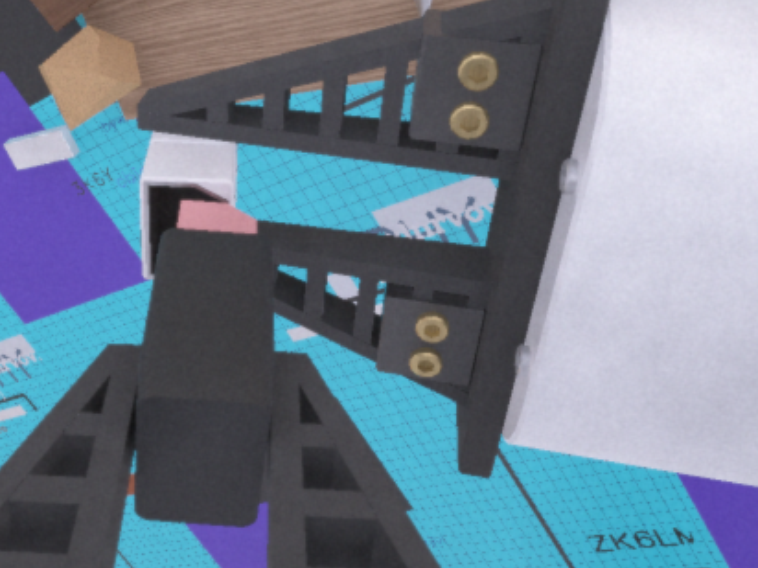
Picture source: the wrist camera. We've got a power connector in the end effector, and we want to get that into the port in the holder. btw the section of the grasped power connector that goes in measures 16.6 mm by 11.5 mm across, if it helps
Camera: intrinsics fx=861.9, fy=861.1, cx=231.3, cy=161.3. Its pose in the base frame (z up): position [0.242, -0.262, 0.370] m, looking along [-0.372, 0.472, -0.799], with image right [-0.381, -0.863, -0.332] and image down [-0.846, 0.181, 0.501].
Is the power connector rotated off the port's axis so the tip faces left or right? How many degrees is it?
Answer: left, 1°
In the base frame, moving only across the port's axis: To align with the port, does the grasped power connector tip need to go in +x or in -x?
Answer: +x
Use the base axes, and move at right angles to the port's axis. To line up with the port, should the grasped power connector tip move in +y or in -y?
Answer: +y
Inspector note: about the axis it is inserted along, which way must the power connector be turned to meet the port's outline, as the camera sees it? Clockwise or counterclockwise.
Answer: counterclockwise
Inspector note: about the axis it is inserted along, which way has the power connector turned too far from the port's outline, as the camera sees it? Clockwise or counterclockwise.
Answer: clockwise
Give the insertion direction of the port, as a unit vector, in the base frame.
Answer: [0.07, 0.29, -0.95]
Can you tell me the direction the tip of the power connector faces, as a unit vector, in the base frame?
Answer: [0.08, 0.30, -0.95]
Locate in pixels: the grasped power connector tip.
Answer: (216, 247)
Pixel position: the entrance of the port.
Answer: (186, 232)
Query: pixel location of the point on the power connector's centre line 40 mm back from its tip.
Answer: (200, 450)
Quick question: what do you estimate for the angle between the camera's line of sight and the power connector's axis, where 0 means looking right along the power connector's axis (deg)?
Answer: 35°
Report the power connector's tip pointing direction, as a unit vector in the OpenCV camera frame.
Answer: [0.03, -0.49, 0.87]
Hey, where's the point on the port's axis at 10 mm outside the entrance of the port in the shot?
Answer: (180, 270)
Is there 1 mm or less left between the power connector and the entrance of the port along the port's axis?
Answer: no
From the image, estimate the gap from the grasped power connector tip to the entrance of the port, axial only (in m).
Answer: 0.0036 m
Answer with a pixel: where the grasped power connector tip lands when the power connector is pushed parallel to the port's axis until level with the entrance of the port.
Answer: (217, 234)
